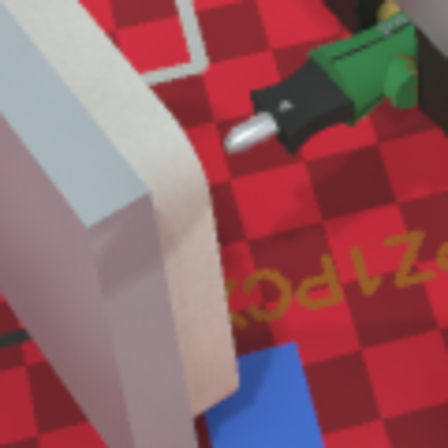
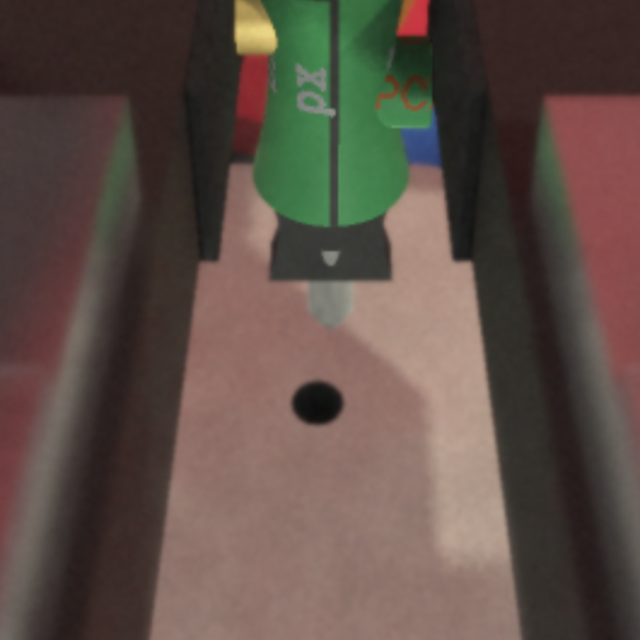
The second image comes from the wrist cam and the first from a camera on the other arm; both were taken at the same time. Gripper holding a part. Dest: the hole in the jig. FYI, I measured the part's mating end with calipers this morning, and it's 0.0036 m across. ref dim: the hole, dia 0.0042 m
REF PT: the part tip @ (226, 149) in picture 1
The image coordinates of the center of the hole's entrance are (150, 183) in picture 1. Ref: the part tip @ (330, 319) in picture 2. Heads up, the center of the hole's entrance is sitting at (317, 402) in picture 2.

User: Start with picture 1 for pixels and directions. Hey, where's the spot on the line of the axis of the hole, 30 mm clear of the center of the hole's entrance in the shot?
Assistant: (349, 69)
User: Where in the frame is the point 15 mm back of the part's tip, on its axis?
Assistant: (325, 92)
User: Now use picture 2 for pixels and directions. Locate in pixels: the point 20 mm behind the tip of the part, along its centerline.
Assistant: (331, 128)
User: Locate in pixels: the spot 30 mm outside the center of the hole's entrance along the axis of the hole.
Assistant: (314, 134)
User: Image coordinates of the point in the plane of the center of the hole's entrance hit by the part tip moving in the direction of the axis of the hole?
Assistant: (330, 401)
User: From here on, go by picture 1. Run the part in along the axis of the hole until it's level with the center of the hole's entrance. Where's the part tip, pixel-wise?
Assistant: (155, 190)
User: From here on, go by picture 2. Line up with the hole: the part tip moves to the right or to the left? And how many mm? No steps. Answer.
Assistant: 1.1 mm left
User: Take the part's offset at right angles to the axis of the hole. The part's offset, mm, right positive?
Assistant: 1.1 mm
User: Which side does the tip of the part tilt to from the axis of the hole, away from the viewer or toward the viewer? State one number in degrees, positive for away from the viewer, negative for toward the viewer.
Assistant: 0
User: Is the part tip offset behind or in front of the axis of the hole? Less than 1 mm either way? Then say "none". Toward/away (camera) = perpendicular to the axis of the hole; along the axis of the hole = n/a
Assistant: none
